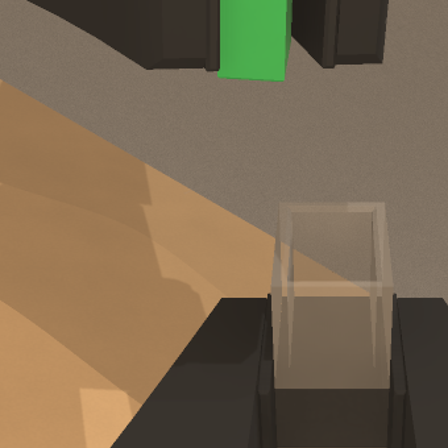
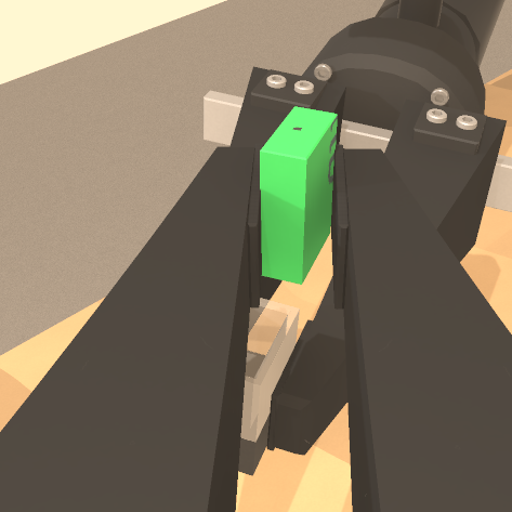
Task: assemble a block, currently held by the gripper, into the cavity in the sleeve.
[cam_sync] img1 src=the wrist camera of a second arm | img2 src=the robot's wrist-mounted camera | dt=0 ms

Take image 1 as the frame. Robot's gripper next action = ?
Swing the block's tail end 3° to the left, pivoting on its leading end. Move the block 8.5 mm to the right and 2.0 mm nearer to the camera. Then guide it straight in.
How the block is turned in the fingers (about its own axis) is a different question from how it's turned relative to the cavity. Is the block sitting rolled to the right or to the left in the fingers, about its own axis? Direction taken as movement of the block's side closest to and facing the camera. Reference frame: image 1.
left
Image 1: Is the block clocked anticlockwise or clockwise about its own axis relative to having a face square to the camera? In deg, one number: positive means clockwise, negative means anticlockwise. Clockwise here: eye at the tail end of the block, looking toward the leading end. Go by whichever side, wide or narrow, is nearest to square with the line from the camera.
4
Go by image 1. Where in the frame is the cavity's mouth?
(332, 241)
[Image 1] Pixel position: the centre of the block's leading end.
(256, 59)
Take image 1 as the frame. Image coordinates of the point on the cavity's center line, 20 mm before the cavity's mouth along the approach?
(332, 83)
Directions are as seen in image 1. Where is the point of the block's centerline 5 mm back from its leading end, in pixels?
(256, 13)
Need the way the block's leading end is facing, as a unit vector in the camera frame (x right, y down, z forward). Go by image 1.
[-0.05, 0.82, 0.56]
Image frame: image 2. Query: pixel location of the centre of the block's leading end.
(296, 254)
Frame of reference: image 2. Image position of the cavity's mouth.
(245, 334)
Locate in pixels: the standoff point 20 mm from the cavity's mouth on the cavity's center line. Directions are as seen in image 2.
(250, 246)
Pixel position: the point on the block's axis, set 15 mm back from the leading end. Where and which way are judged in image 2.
(298, 176)
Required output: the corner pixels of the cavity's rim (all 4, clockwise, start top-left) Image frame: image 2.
(236, 297), (288, 311), (254, 375), (198, 359)
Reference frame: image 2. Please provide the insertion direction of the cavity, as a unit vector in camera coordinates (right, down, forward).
[-0.08, 0.82, 0.57]
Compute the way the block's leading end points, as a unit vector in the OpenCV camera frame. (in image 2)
[-0.03, 0.82, 0.58]
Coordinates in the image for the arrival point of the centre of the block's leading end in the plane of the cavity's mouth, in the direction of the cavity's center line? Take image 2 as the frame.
(286, 352)
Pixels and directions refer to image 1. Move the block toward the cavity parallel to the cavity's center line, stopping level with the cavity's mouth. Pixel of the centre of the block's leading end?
(264, 235)
